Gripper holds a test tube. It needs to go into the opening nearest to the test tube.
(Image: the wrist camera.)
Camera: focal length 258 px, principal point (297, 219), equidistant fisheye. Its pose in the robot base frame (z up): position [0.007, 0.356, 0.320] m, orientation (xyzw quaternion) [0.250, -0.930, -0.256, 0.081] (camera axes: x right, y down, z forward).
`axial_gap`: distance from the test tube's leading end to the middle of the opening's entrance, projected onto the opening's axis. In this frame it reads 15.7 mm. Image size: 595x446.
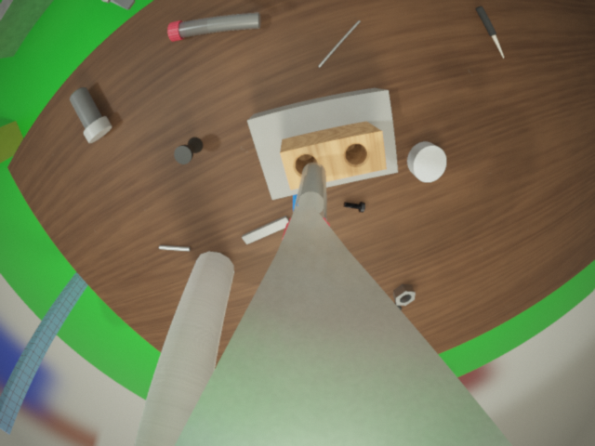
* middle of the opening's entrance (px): (306, 165)
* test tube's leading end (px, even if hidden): (314, 173)
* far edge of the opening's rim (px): (308, 176)
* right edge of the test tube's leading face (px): (324, 171)
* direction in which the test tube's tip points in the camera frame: [0.09, -0.50, 0.86]
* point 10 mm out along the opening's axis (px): (307, 169)
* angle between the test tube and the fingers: 6°
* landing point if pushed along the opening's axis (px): (312, 167)
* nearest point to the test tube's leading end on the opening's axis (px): (307, 171)
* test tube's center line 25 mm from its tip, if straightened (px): (316, 184)

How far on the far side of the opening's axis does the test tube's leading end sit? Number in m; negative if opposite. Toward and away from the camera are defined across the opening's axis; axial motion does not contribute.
+0.0023

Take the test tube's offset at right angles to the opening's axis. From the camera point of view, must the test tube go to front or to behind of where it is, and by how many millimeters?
To front, 2.3 mm

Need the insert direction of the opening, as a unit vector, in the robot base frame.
[0.00, 0.00, -1.00]

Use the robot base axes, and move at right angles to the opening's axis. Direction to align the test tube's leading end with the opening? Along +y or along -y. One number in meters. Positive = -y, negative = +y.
-0.0018

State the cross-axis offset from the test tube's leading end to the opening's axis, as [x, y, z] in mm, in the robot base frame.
[5.5, 1.8, 0.0]

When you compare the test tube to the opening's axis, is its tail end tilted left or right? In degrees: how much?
6° left

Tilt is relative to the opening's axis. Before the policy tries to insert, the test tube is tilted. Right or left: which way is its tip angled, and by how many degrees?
Right, 6 degrees

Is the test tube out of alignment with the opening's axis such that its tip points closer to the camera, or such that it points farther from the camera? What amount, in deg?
3° farther

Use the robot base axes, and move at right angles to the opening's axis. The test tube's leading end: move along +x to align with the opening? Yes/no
yes

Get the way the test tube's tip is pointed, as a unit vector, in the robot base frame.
[-0.11, -0.04, -0.99]
